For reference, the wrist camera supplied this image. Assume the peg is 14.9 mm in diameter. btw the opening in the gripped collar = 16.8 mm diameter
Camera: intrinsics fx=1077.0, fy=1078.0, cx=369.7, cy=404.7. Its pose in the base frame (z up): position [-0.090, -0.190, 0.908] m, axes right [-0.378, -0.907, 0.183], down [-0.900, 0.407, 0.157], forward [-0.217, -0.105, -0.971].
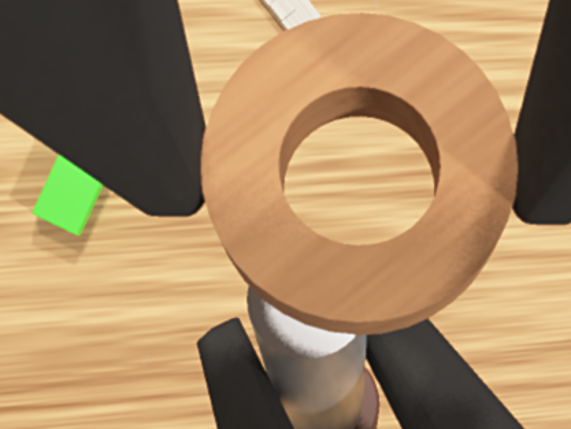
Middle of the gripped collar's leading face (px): x=359, y=190
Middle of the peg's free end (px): x=307, y=299
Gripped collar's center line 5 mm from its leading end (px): x=359, y=176
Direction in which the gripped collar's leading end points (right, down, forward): [-0.02, 0.09, 1.00]
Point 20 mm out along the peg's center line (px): x=300, y=239
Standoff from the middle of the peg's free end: 13.1 mm
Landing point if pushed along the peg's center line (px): x=358, y=233
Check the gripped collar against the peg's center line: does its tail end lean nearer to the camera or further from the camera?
Nearer
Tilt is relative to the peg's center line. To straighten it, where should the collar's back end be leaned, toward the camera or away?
It should be leaned away from the camera.
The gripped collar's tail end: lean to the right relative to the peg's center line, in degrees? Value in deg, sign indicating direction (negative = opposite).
0
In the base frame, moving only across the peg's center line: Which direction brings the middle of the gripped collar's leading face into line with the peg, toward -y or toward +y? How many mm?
+y, 9.2 mm
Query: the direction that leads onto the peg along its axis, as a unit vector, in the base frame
[-0.40, 0.00, -0.92]
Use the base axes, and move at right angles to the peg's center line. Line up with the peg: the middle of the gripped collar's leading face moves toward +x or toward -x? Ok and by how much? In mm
-x, 4.7 mm
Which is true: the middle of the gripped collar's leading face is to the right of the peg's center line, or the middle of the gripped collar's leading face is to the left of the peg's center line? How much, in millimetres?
Right, 6.6 mm
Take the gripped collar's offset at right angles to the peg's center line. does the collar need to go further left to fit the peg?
yes
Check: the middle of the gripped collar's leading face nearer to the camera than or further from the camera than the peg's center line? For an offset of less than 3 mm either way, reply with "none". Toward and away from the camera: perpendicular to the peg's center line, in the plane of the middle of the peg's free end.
Further
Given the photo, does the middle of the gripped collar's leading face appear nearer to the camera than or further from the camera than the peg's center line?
Further
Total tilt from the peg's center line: 7 degrees
